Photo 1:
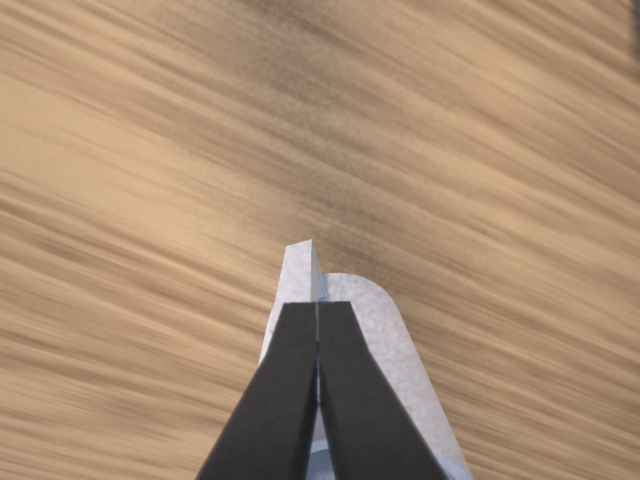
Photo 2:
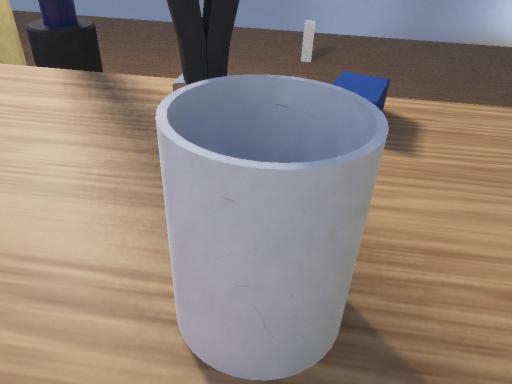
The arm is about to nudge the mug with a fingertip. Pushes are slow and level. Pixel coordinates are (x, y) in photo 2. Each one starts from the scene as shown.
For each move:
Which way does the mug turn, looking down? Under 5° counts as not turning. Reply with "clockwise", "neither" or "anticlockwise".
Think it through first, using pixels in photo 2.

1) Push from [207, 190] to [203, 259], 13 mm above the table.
Center of mass: [255, 227]
Looking along the push, its line passes 24 mm right of the center of mass.
Pushing on the right turns it counterclockwise.
Answer: anticlockwise

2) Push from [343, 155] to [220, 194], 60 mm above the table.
Center of mass: [255, 227]
Looking along the push, its line passes 8 mm right of the center of mass.
Pushing on the right turns it counterclockwise.
Answer: anticlockwise
